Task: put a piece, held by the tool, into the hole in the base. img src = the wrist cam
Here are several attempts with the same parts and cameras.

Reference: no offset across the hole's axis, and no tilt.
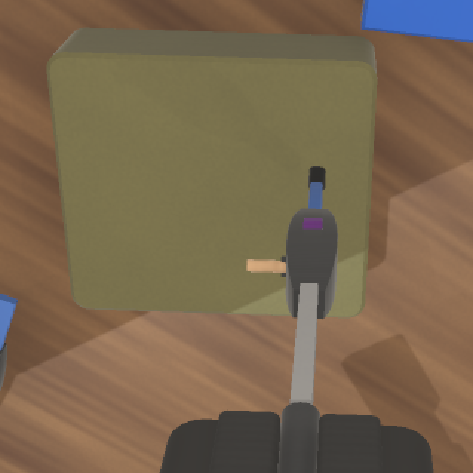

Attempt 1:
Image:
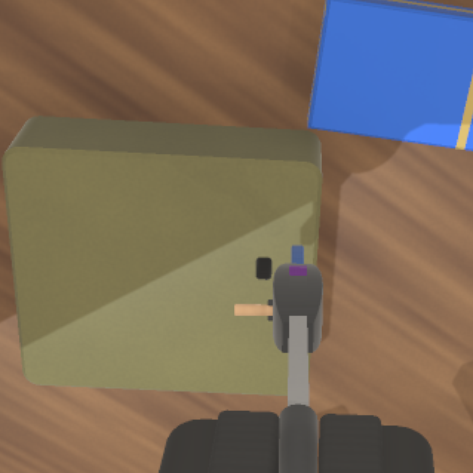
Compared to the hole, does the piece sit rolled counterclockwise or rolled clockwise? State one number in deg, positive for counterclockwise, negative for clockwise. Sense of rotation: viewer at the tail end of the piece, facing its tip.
2

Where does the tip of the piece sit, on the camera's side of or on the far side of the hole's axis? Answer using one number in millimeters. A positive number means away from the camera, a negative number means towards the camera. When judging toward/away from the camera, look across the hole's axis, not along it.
-6

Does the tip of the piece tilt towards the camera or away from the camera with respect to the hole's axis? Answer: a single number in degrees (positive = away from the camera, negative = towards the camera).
10

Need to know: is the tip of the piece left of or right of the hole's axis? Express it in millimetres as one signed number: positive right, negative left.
7

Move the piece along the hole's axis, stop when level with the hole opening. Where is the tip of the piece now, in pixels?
(297, 241)

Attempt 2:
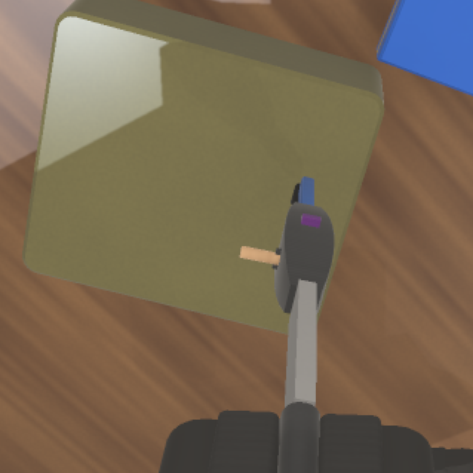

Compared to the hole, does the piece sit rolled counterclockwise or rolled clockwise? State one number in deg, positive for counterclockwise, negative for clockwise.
2

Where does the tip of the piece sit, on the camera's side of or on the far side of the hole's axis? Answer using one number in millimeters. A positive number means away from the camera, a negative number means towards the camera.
-3

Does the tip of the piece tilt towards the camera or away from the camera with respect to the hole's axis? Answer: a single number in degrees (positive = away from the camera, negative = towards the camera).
-1

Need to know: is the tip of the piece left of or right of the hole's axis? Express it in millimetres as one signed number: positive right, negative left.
1

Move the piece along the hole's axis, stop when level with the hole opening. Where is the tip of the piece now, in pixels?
(306, 179)

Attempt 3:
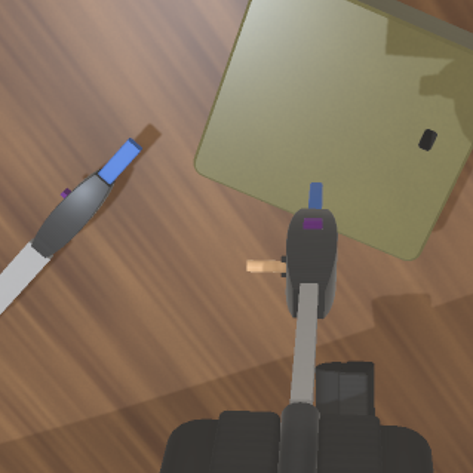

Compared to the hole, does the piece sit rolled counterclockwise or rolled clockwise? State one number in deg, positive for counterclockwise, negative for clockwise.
20

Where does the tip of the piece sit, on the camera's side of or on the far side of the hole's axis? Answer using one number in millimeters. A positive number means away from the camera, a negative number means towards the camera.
-3

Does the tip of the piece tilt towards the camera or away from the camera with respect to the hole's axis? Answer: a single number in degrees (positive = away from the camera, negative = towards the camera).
-1

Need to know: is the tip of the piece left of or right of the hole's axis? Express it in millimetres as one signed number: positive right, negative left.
-20

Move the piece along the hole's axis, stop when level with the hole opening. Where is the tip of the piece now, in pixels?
(349, 108)

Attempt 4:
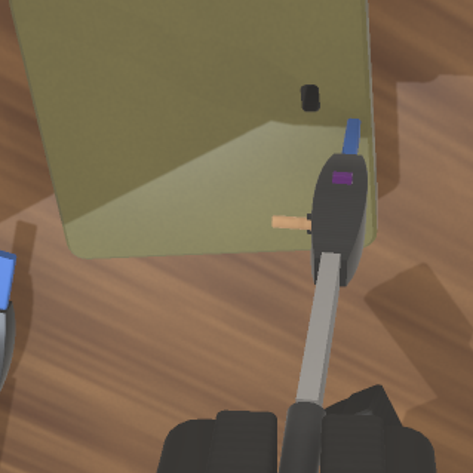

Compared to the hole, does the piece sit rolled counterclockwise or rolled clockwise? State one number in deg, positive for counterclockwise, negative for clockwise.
-6

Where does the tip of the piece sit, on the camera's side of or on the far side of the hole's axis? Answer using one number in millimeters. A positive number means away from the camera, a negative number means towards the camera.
5

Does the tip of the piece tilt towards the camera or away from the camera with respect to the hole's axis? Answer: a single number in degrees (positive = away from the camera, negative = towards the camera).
-7

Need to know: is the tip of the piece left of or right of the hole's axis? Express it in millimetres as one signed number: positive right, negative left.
8

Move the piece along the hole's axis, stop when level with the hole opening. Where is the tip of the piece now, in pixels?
(353, 127)

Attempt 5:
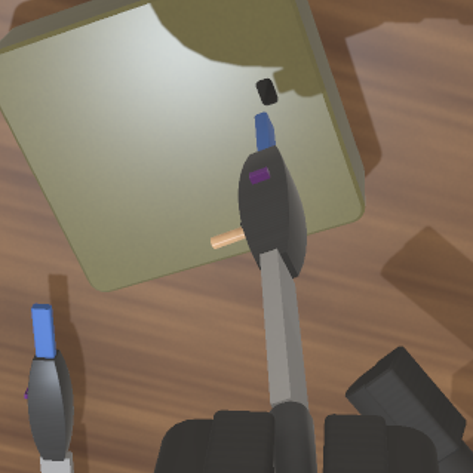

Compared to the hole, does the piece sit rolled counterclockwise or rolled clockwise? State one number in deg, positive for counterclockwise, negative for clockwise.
2

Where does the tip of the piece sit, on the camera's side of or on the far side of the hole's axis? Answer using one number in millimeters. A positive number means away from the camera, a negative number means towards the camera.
1

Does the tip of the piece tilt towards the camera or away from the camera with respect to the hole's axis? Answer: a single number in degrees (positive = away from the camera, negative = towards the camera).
-8

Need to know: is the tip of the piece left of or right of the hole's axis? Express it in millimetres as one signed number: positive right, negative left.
1

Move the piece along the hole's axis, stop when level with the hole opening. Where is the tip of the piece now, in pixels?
(269, 99)

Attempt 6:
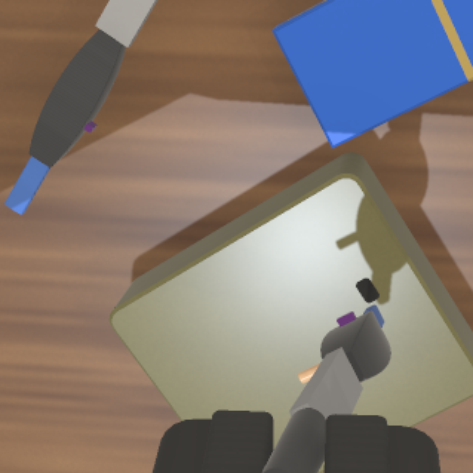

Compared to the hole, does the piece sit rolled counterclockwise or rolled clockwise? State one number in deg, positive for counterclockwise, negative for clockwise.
-3

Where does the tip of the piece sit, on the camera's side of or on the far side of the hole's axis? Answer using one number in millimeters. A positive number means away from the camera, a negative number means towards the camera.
3

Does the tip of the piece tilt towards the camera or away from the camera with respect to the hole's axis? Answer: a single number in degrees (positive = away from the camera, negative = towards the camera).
10

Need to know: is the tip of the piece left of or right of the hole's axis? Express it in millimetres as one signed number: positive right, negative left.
2

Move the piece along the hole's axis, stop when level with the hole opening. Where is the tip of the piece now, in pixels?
(376, 304)
